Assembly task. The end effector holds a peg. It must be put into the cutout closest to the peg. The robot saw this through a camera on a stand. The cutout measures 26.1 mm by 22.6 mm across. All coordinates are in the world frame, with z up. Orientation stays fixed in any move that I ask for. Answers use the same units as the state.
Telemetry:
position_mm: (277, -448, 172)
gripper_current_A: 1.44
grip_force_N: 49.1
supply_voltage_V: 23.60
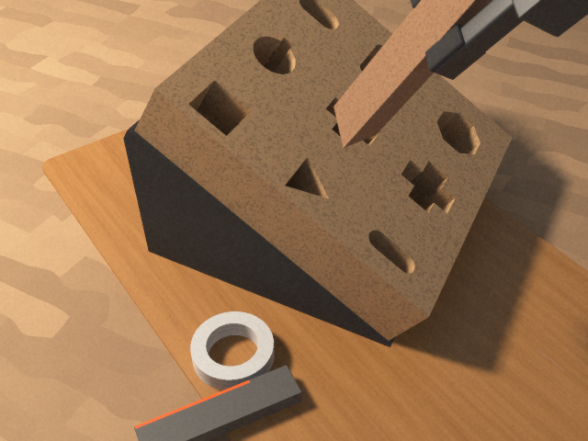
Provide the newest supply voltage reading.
23.60 V
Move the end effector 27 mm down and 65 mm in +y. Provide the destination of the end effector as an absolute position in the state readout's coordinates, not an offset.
(277, -383, 145)
